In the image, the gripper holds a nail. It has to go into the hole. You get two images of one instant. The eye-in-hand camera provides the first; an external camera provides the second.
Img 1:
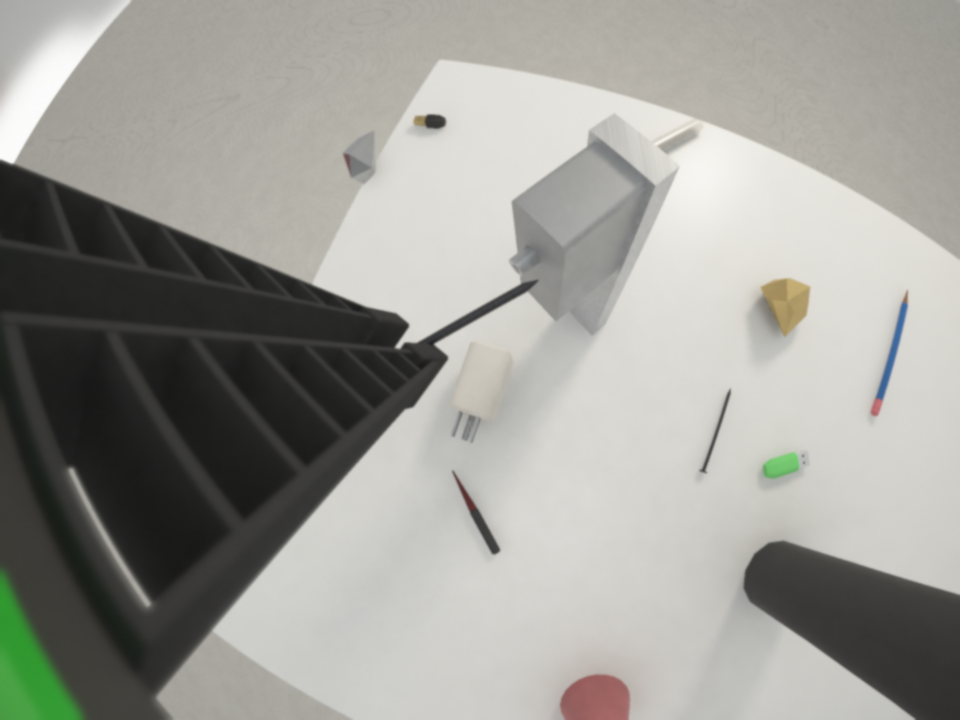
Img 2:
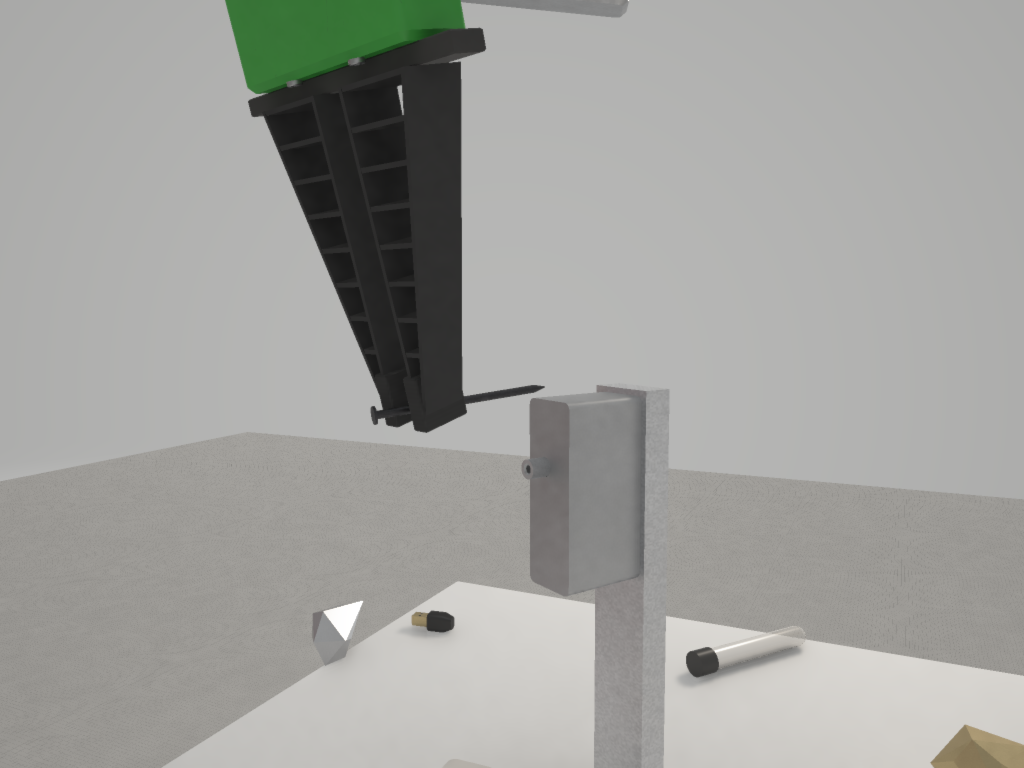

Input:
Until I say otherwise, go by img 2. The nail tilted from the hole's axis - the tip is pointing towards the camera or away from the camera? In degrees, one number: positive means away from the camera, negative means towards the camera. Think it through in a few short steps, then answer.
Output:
If it were straight, the nail would be seen about 53° from end-on
It's seen about 67° from end-on
Its rear end leans 67 - 53 = 14° away from the camera, so its tip points towards the camera
Final answer: -14
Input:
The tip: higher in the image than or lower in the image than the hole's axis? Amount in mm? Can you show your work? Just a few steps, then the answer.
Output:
Tip at (544, 386), hole at (527, 469)
Gap along the axis ≈ 6.2 mm
Pushed straight in, it lands at (558, 385)
Its miss has a component of 79.5 px up in the image
Scale that way ≈ 2.6 px/mm
Offset = 79.5 / 2.6 = 30.6 mm
Final answer: higher, 30.6 mm
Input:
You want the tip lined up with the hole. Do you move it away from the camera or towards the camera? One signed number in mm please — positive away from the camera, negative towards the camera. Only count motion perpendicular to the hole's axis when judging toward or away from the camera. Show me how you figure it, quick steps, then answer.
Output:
Img 2: tip at (544, 386), hole at (527, 469)
Img 1: tip at (538, 279), hole at (515, 268)
Let g be the gap along the axis, d the offset away from img 2's camera, and s the offset downward in img 2
s ≈ -30.6 mm
In img 2 it looks -11.0 mm out along the axis: 0.82 g + 0.57 d + 0.03 s = -11.0
In img 1 it looks 6.6 mm across the axis (down is positive): -0.86 d + 0.52 s = 6.6
Solving: g = 5.9 mm, d = -26.2 mm
Final answer: 26.2
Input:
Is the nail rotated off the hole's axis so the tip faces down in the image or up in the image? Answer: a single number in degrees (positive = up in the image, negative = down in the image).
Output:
4
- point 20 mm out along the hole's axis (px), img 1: (473, 302)
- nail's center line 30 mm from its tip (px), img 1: (445, 332)
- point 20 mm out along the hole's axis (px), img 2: (485, 475)
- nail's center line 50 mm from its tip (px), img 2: (414, 408)
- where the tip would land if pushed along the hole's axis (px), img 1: (555, 266)
